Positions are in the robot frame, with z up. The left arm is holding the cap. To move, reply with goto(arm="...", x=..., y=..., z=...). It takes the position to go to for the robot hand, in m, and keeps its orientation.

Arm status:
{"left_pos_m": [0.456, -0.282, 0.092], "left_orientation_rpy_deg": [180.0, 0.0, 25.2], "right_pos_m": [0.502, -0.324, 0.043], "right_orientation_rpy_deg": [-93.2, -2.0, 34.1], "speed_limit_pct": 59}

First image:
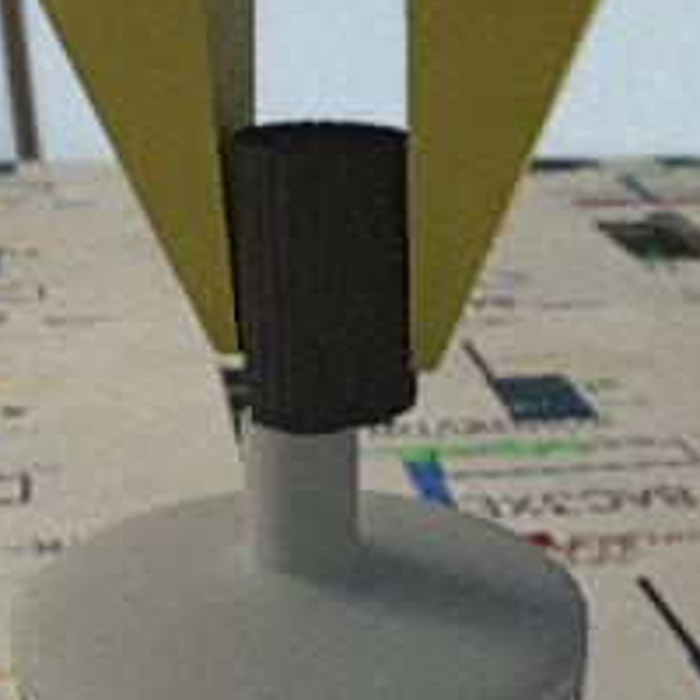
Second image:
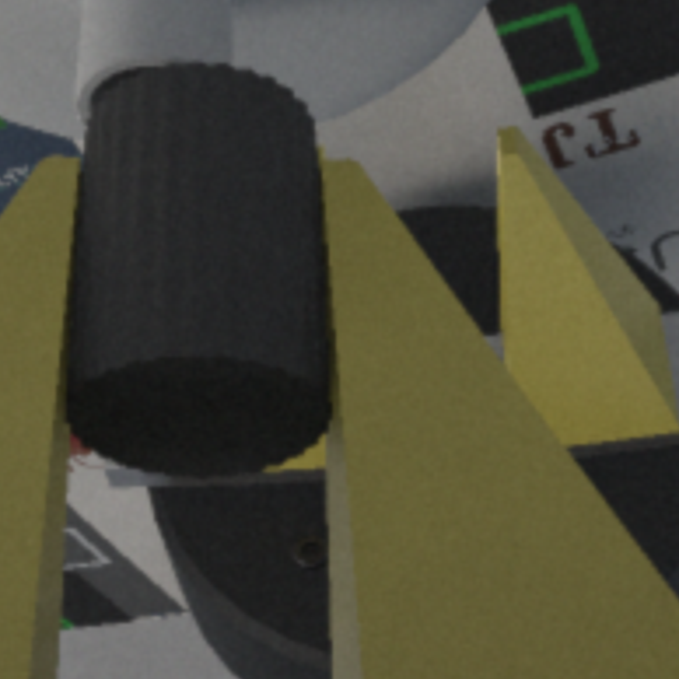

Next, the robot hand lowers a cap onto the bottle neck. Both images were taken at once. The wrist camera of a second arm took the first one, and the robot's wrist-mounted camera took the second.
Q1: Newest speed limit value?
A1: 59%
